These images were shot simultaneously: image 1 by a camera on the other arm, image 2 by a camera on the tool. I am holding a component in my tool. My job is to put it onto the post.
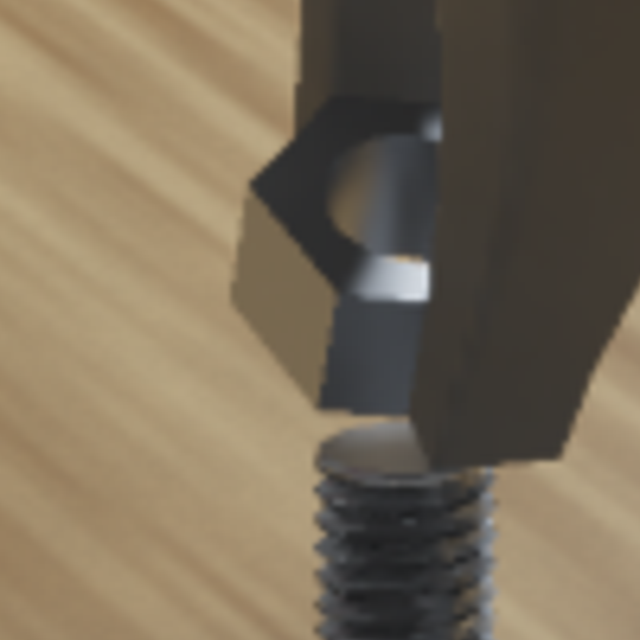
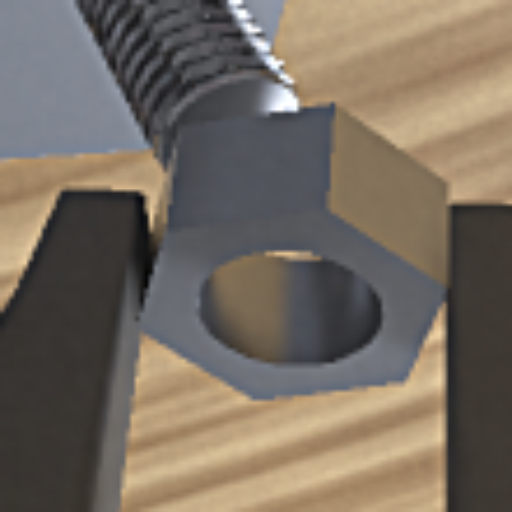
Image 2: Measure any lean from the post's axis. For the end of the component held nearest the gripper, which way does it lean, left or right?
left
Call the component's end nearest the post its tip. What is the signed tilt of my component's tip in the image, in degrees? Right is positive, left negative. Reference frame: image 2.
25°
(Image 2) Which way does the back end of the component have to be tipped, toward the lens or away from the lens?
Away from the lens
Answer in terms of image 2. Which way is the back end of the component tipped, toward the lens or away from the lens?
Toward the lens
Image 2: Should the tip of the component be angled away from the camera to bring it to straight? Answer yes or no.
no
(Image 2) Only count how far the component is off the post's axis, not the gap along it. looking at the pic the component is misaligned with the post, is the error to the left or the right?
to the right
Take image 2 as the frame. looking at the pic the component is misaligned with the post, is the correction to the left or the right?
to the left
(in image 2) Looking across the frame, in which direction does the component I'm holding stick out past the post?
To the right.
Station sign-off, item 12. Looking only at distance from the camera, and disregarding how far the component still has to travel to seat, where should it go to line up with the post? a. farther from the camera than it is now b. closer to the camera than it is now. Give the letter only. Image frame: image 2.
b
